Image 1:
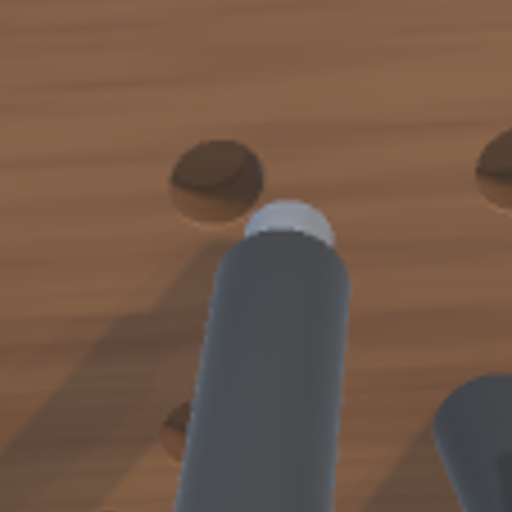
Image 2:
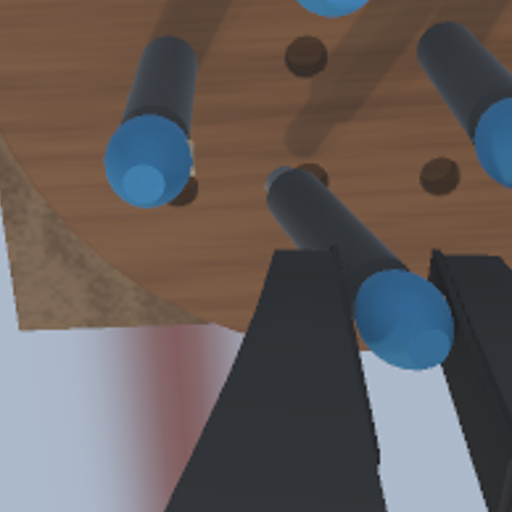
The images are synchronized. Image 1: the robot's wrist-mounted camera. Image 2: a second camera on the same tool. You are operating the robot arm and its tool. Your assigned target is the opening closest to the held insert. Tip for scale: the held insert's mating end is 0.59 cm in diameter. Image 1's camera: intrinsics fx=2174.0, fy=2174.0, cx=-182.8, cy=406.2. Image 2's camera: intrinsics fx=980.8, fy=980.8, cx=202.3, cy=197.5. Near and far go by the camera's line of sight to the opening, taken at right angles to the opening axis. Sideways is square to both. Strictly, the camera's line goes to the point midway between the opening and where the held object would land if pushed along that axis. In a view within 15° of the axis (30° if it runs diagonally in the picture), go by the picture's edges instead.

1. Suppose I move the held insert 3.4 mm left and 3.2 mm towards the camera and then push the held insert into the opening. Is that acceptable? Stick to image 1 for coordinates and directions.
No. Swing the held insert's tail end 13° right, pivoting on its leading end. Then make that move, and push it straight in.
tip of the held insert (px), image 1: [288, 236]
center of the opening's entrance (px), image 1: [216, 185]
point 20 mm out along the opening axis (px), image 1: [262, 329]
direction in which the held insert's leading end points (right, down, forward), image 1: [0.24, -0.57, 0.79]
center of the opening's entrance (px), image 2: [308, 182]
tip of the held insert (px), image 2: [283, 183]
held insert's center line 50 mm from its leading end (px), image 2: [409, 326]
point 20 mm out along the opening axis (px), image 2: [319, 235]
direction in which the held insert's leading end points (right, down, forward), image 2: [-0.20, -0.32, 0.93]
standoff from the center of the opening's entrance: 4.5 mm
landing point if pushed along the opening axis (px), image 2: [281, 172]
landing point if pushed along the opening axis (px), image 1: [277, 206]
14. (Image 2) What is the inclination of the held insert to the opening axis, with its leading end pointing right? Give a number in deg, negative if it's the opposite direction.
-13
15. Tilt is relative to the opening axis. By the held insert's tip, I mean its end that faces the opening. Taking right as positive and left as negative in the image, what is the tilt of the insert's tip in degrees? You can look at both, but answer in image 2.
-13°
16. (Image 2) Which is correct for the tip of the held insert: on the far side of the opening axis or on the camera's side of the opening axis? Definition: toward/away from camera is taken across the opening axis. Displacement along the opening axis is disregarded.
camera's side
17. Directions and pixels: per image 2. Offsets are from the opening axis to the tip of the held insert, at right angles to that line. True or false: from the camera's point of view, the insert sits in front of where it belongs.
True
